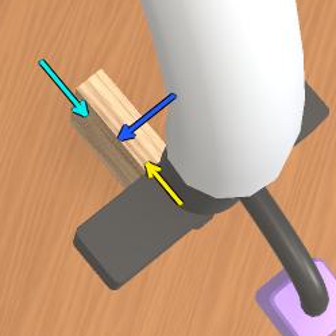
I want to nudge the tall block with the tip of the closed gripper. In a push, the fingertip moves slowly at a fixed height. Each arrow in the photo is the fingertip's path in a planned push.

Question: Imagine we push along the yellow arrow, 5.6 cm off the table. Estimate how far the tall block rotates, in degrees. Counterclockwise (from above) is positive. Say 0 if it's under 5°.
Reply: 0
